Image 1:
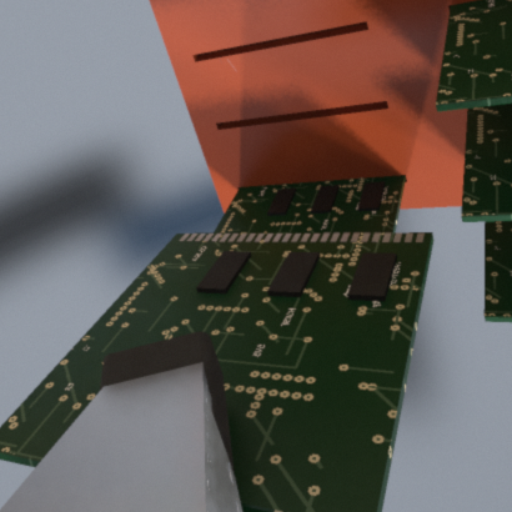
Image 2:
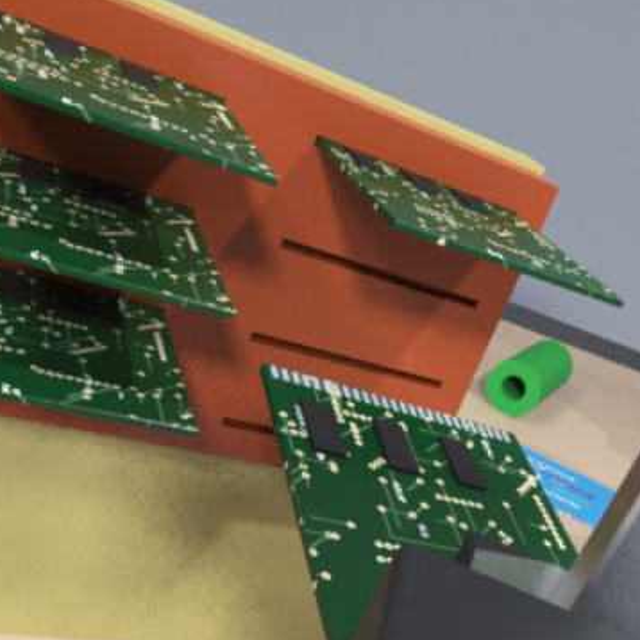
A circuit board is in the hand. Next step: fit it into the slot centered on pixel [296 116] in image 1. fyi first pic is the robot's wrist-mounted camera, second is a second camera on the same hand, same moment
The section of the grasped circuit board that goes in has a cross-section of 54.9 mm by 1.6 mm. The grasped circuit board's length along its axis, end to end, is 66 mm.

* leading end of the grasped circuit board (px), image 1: (293, 235)
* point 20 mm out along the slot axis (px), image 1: (279, 147)
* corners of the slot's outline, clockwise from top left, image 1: (215, 123), (386, 100), (388, 108), (218, 129)
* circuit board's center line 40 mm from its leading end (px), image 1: (222, 357)
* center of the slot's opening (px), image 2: (385, 275)
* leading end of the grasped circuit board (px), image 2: (396, 403)
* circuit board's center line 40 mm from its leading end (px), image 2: (454, 546)
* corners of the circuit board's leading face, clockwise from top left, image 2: (266, 363), (510, 432), (506, 438), (262, 370)
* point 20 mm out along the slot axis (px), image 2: (409, 305)
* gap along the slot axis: 70 mm
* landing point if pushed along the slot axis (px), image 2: (312, 272)
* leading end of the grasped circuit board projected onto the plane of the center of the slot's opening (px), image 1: (351, 94)
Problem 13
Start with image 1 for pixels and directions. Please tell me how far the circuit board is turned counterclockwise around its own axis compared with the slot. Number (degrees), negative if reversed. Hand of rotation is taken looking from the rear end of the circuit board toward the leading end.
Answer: -2
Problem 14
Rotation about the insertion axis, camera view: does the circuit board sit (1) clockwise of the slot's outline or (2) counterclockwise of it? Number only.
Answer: 1
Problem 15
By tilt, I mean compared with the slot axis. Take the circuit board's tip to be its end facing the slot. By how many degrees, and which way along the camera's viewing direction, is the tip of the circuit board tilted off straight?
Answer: 7° away from the camera
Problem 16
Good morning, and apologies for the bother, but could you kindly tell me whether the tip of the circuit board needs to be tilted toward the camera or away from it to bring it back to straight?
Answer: Toward
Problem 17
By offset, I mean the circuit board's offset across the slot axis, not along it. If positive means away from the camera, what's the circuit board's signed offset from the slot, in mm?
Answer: -15 mm
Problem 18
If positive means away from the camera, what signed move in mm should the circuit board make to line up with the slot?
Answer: +15 mm
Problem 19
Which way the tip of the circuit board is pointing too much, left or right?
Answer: It points too much to the right.
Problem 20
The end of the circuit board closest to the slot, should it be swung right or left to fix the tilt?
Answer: It should be swung left.
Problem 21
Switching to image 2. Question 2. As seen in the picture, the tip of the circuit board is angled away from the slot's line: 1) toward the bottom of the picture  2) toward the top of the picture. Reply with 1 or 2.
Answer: 2
